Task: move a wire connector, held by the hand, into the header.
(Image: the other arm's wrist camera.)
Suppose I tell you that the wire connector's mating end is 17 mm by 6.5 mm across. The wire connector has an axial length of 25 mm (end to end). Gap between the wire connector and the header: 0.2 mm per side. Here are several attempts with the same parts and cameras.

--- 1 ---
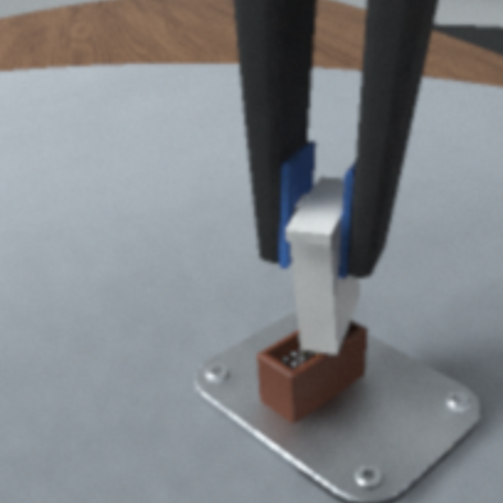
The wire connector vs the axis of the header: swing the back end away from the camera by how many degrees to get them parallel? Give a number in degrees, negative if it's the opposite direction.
4.4
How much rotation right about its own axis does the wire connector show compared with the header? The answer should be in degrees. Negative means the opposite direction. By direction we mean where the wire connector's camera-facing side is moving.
27.5
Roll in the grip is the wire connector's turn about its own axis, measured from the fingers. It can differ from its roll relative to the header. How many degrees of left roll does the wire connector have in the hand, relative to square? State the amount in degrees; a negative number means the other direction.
-0.3
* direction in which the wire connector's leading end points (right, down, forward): [0.02, 0.73, 0.69]

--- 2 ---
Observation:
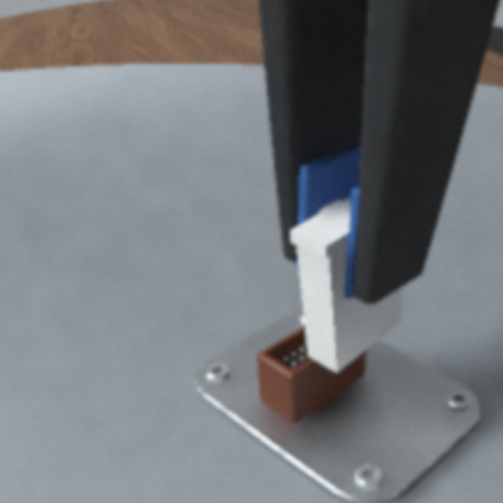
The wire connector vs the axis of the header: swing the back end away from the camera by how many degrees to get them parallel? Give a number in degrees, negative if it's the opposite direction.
4.0
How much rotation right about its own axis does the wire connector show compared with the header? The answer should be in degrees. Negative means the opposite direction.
0.0
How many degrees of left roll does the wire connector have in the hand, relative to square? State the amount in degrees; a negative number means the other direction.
-0.4
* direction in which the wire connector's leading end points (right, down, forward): [0.03, 0.73, 0.68]

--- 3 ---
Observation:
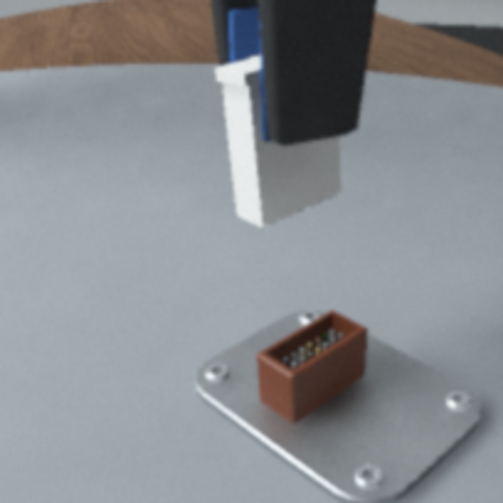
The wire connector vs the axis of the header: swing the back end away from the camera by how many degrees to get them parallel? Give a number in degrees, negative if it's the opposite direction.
0.5
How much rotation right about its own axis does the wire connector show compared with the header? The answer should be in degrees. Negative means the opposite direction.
-3.6
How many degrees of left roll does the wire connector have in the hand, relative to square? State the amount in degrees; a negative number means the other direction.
-12.8
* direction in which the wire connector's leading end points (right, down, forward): [0.02, 0.77, 0.64]

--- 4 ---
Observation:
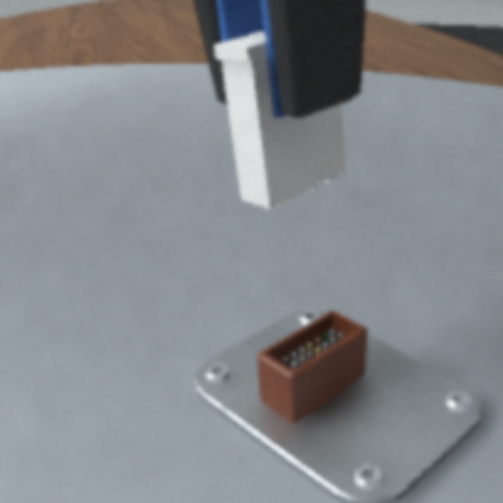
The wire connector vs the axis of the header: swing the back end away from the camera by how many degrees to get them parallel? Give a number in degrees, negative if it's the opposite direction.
0.0
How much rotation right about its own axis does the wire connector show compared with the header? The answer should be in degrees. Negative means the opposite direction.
0.0
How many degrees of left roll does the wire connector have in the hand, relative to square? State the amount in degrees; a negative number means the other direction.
0.0
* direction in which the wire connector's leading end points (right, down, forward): [0.05, 0.77, 0.63]

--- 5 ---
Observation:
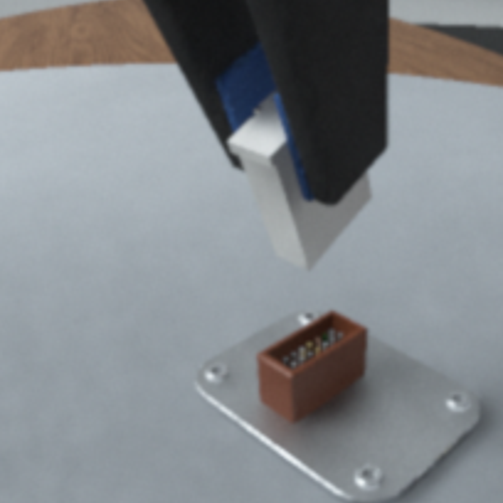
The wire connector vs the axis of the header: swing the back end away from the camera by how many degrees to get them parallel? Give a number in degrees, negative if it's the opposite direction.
23.2
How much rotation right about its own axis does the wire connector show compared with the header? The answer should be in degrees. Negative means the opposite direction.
5.6
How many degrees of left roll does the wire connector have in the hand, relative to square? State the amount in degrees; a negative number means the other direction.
0.0
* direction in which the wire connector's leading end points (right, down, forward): [0.13, 0.46, 0.88]

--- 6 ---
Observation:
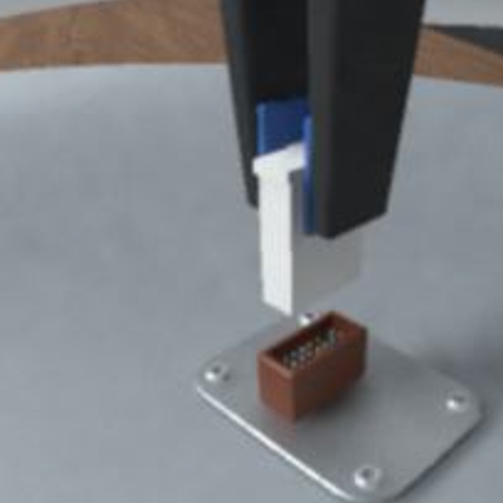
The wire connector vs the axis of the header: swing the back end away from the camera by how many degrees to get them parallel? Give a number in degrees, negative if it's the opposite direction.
0.0
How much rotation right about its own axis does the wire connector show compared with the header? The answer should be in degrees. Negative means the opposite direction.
0.0
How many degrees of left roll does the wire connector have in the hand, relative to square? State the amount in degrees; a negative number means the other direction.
0.0
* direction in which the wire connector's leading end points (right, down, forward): [-0.04, 0.78, 0.63]

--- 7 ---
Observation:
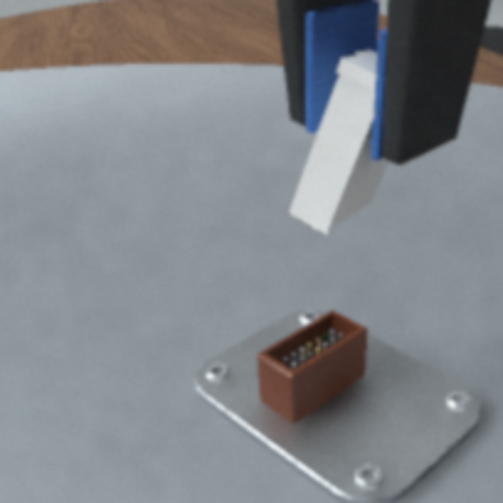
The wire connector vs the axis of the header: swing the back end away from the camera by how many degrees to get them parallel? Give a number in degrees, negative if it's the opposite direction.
3.8
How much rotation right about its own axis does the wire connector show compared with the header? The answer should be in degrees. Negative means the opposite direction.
15.9
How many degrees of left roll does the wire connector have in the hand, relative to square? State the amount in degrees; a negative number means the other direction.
-16.3
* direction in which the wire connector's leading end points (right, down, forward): [-0.34, 0.70, 0.63]

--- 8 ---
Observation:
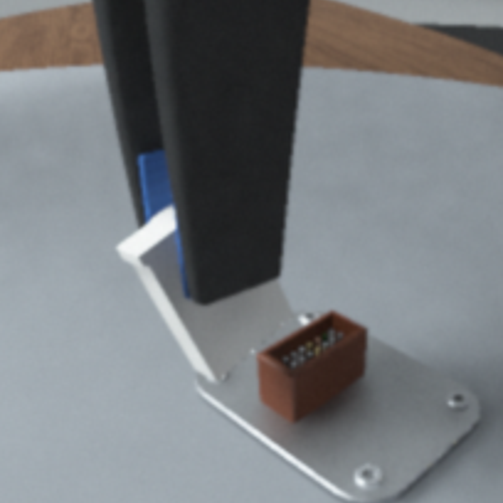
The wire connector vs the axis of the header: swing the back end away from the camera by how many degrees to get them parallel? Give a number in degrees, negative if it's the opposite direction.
1.4
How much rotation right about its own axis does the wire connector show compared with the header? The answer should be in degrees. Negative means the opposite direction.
-3.1
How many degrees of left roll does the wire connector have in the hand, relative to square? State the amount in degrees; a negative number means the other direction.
-8.1
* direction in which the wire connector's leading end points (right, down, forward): [0.29, 0.70, 0.65]
